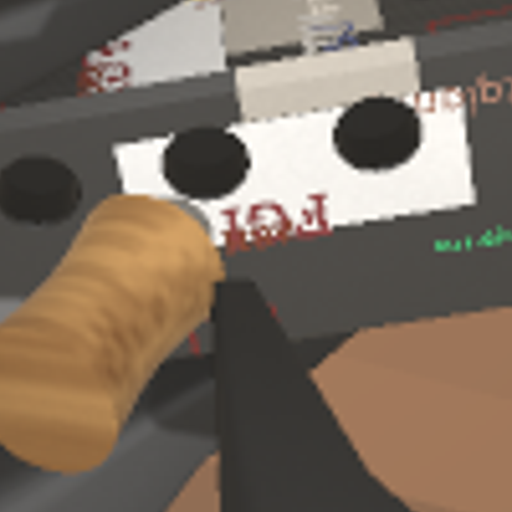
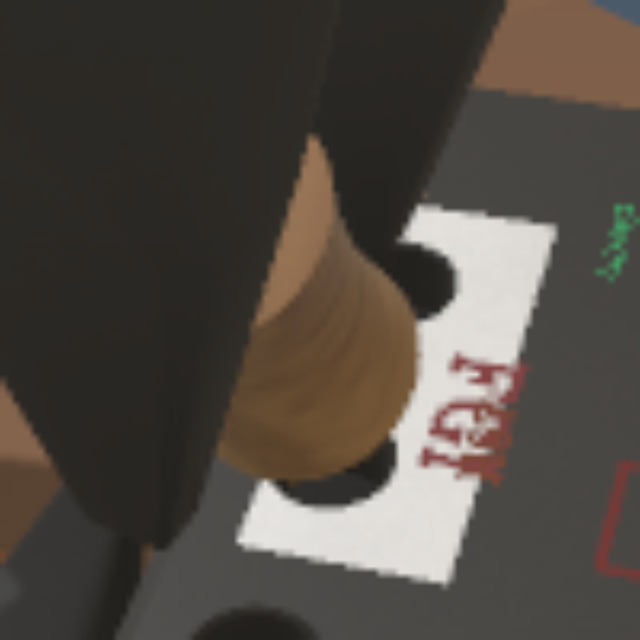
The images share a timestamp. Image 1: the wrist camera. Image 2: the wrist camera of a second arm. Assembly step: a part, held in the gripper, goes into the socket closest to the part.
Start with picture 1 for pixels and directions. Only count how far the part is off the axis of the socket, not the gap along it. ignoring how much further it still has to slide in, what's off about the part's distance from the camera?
it's too far
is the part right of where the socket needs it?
no
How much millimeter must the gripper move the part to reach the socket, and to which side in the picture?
2.8 mm to the right
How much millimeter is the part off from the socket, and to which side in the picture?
2.8 mm to the left
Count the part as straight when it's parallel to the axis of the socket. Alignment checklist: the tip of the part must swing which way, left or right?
left
